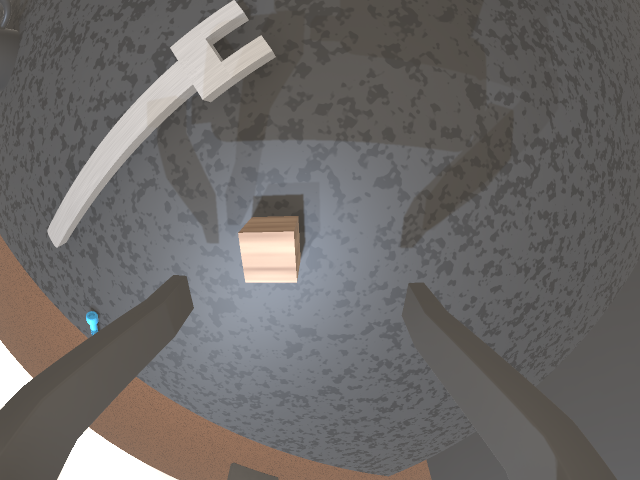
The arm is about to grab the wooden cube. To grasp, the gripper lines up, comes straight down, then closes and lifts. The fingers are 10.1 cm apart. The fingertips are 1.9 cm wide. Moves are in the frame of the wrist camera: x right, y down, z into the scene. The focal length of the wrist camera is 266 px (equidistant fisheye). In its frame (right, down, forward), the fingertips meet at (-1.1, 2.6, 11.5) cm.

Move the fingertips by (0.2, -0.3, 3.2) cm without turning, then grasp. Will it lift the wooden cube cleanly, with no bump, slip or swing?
No.

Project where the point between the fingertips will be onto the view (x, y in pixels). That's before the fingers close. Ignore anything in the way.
(302, 282)
